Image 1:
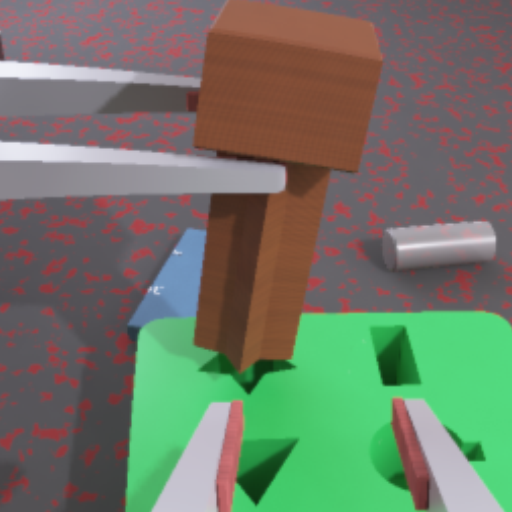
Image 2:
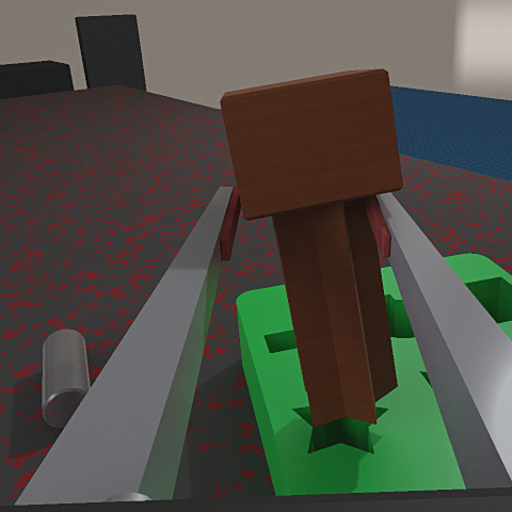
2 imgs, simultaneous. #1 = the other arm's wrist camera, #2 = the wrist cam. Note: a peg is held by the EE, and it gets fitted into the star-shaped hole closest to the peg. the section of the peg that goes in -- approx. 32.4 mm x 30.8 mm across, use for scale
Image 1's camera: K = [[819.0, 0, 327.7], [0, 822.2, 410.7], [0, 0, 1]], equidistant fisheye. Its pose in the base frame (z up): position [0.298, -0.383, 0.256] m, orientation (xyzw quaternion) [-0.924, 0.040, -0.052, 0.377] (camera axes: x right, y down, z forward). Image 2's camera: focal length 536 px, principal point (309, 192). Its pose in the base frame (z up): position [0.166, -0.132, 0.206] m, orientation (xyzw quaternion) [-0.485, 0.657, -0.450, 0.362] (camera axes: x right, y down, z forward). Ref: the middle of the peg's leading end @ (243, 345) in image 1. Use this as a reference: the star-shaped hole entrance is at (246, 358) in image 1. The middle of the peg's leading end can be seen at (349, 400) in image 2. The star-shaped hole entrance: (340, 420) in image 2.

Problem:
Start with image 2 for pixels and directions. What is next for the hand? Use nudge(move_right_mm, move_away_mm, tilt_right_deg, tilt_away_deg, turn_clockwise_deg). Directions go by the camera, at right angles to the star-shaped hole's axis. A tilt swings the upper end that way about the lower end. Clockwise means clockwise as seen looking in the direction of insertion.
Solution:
nudge(-3.3, 0.1, 8, -6, -7)
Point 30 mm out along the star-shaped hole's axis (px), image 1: (246, 286)
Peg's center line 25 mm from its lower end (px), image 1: (253, 279)
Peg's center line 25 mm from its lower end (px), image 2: (338, 333)
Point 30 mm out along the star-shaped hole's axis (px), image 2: (338, 346)
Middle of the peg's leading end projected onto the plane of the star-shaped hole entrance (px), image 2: (349, 420)
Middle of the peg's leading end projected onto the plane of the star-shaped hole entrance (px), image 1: (243, 364)
